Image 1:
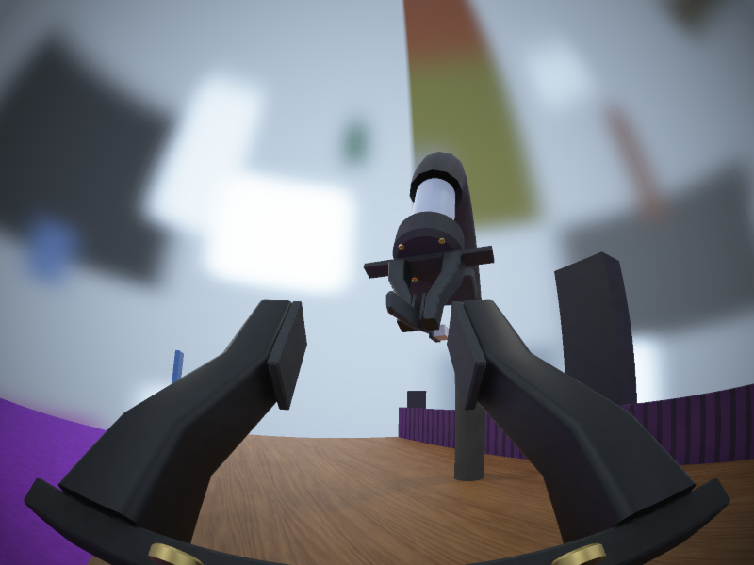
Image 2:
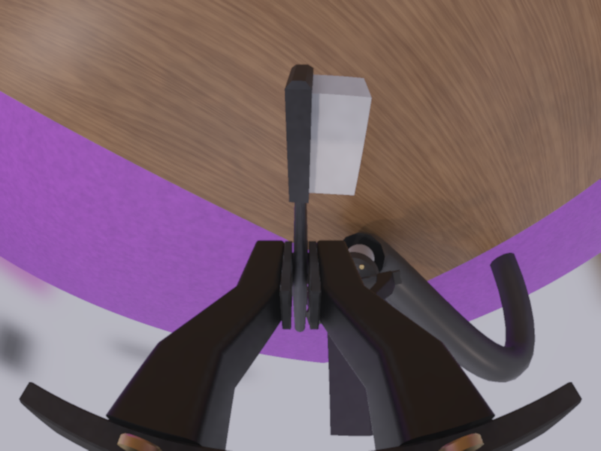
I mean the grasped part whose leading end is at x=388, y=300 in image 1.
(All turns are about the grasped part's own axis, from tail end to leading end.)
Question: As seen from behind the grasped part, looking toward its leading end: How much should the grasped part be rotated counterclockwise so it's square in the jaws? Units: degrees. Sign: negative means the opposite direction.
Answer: 4
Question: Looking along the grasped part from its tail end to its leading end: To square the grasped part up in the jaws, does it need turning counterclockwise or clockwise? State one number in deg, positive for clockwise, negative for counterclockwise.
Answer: -4
